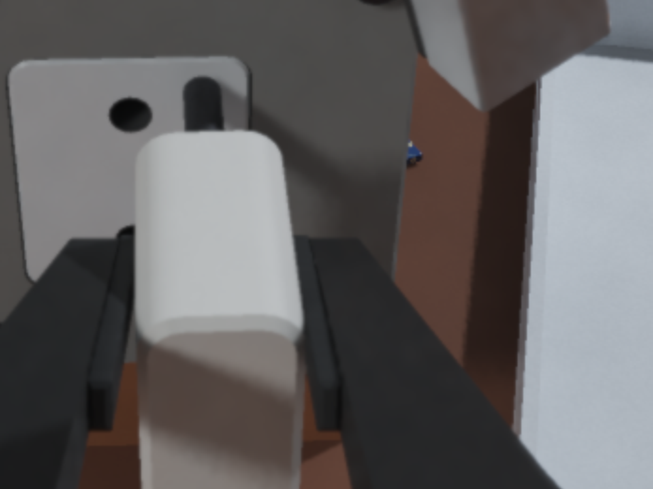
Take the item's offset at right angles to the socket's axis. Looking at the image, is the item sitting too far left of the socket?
No
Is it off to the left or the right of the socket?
right
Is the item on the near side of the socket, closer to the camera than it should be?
Yes
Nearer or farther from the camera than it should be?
nearer
